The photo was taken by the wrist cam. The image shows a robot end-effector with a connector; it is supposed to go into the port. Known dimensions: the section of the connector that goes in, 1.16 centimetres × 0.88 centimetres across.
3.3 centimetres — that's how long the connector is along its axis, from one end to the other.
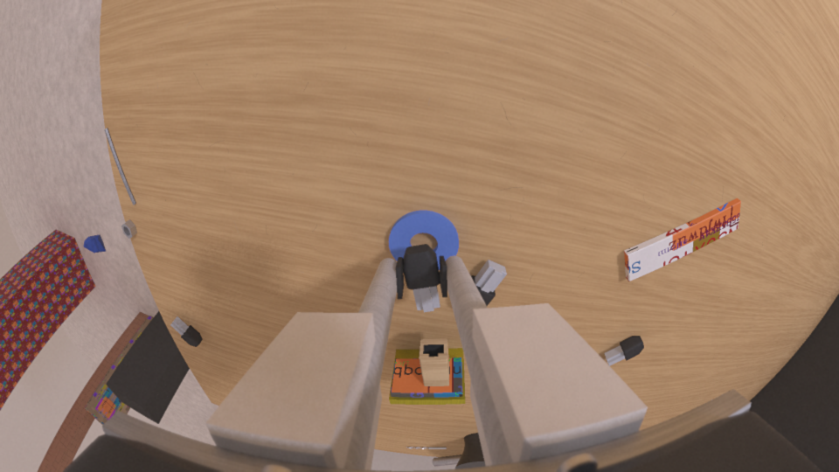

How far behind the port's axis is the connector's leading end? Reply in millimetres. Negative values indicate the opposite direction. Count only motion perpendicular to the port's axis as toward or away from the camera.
1

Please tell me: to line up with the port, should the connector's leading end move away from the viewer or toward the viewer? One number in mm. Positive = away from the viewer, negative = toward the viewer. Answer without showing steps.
-1

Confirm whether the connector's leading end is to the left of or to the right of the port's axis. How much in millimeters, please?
0 mm

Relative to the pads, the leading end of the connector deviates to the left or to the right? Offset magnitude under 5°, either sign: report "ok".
Right

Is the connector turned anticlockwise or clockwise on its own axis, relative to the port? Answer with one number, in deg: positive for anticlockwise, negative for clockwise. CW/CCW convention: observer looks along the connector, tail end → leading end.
4

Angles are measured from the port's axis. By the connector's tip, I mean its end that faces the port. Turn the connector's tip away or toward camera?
away

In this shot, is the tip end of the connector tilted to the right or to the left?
It's tilted to the right.

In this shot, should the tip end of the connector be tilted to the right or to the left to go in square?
It should be tilted to the left.
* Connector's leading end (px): (428, 305)
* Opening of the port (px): (433, 349)
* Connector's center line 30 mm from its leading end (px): (418, 255)
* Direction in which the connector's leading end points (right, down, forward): [0.18, 0.90, 0.41]
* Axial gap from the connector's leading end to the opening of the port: 35 mm
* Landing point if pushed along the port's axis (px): (433, 347)
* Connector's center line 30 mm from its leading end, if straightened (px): (423, 258)
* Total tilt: 8°
